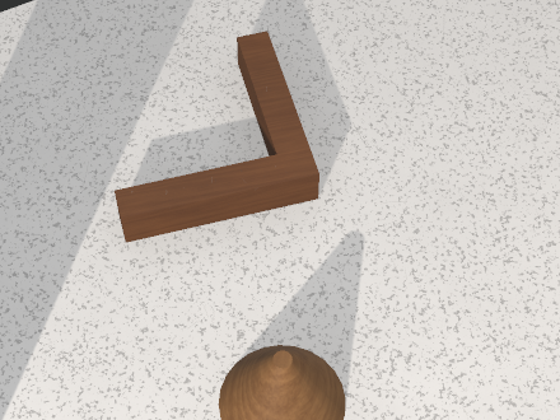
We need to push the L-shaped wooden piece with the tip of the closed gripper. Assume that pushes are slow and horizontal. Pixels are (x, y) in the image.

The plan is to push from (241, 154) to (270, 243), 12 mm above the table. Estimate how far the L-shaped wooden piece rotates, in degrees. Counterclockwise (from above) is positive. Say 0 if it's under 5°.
0
